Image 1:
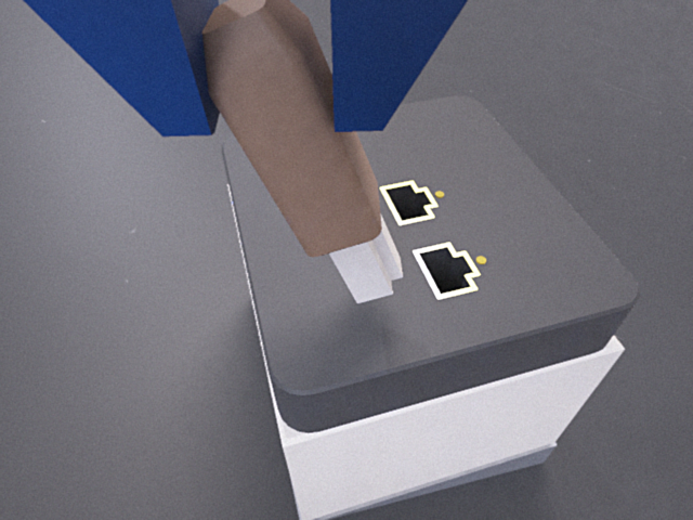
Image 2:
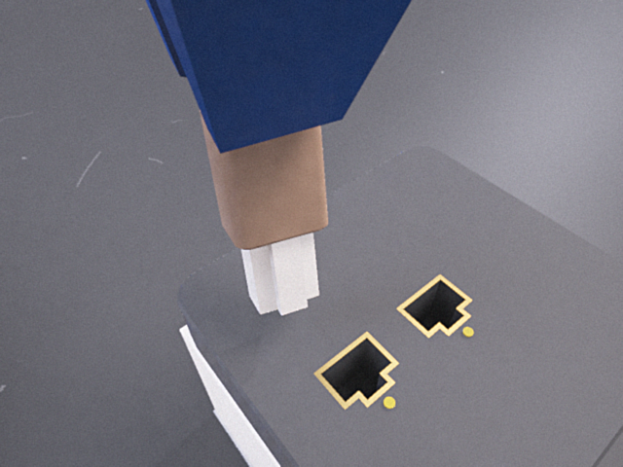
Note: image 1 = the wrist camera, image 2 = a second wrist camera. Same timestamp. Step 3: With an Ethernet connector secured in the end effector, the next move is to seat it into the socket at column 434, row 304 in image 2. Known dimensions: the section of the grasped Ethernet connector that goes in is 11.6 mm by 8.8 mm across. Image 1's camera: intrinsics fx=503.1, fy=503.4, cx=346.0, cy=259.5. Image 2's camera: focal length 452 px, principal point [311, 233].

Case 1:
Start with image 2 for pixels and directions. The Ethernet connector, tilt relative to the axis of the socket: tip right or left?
Right
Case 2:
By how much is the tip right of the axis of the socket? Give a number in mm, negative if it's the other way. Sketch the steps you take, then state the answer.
Tip at [284, 296], socket at [434, 304]
Gap along the axis ≈ 7.8 mm
Pushed straight in, it lands at [286, 318]
Its miss has a component of 145.2 px left
Scale that way ≈ 4.93 px/mm
Offset = 145.2 / 4.93 = 29.5 mm
So: -29.5
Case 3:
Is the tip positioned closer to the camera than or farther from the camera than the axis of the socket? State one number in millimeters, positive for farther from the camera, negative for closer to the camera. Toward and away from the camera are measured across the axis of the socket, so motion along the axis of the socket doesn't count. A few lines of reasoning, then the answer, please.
Image 2: tip at [284, 296], socket at [434, 304]
Image 1: tip at [373, 276], socket at [406, 202]
Let g be the gap along the axis, d the offset away from image 2's camera, and s the offset to the right in image 2
s ≈ -29.5 mm
In image 2 it looks -8.5 mm out along the axis: 0.58 g + 0.79 d + 0.21 s = -8.5
In image 1 it looks -4.6 mm across the axis (right is positive): -0.91 d + 0.42 s = -4.6
Solving: g = 7.7 mm, d = -8.6 mm
So: -8.6
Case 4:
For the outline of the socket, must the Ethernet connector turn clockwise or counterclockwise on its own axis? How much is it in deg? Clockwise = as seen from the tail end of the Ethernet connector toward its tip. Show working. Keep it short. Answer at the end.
Across its tip, its midline runs from [255, 305] to [312, 287]
Matched to the socket, that would run from [258, 309] to [308, 284]
So it's rolled about 14° clockwise
So: 14° counterclockwise
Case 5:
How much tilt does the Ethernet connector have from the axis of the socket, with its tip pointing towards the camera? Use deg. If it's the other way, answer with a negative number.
+20
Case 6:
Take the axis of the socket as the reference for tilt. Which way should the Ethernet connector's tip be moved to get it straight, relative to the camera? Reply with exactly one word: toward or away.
away
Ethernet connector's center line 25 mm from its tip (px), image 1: [320, 171]
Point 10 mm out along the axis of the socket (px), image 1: [409, 168]
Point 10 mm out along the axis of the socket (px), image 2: [444, 275]
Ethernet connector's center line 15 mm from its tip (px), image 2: [274, 226]
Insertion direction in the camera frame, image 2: [0.01, 0.67, 0.75]
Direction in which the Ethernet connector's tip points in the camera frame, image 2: [0.09, 0.88, 0.46]
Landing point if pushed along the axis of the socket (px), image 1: [372, 301]
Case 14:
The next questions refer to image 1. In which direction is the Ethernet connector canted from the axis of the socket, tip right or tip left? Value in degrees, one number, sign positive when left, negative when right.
-21
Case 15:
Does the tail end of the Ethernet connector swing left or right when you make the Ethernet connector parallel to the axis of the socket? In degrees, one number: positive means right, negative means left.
+21
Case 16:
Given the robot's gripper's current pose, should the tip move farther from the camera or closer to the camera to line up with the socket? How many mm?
30.2 mm farther
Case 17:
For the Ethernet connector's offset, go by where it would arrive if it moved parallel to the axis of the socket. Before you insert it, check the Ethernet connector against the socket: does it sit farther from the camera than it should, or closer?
Closer
